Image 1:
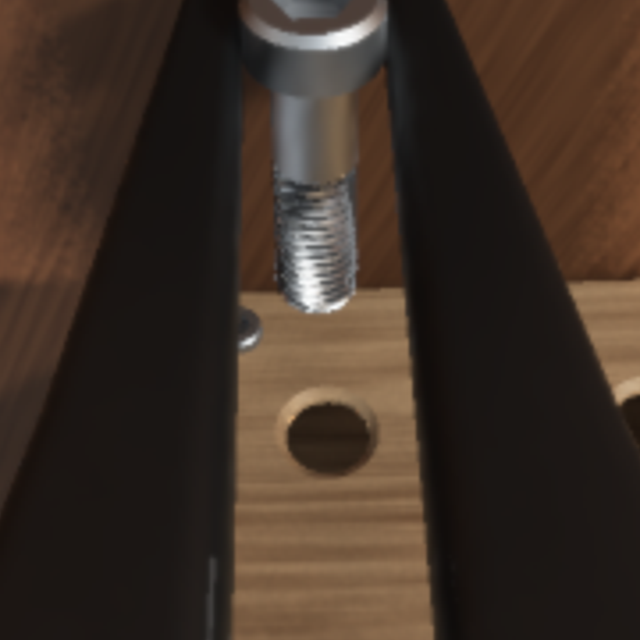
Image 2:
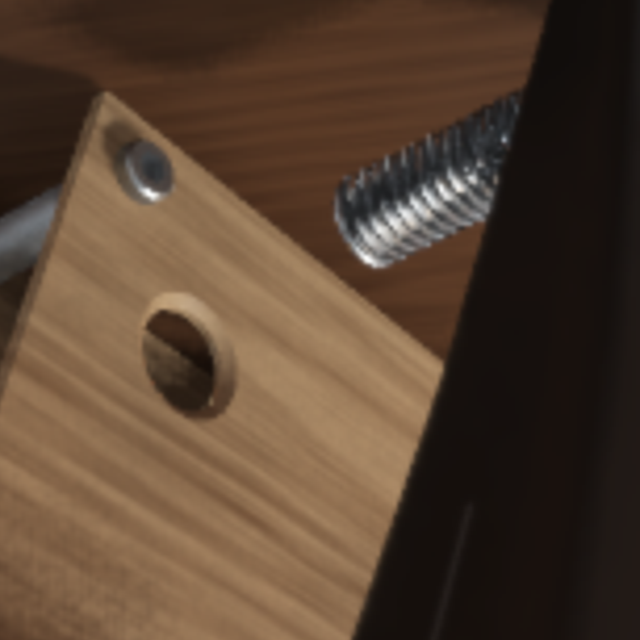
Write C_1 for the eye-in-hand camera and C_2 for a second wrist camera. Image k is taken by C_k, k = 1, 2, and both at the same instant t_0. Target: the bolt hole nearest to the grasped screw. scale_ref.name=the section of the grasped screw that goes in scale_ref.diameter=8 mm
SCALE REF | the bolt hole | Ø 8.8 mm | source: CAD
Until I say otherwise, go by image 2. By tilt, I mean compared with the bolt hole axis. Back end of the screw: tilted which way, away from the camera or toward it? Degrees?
Away from the camera, 4°
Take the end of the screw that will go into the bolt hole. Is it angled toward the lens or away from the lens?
Toward the lens
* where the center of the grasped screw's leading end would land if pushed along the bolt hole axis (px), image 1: (324, 387)
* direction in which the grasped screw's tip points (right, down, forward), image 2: [-0.84, 0.44, 0.33]
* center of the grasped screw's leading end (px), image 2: (362, 223)
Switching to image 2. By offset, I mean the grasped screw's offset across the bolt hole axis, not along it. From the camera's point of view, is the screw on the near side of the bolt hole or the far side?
The far side.
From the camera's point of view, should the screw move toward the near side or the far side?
Toward the near side.
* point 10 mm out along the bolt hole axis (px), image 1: (322, 375)
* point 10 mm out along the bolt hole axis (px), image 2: (281, 311)
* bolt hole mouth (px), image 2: (189, 355)
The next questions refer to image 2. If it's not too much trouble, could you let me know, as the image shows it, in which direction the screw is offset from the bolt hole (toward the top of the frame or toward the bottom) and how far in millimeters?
Toward the top of the frame, 3.4 mm
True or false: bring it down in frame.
True
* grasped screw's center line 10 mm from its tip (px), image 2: (465, 172)
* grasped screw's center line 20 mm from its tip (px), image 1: (314, 135)
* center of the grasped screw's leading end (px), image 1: (316, 284)
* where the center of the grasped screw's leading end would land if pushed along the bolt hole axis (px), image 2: (201, 303)
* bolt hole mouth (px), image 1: (327, 431)
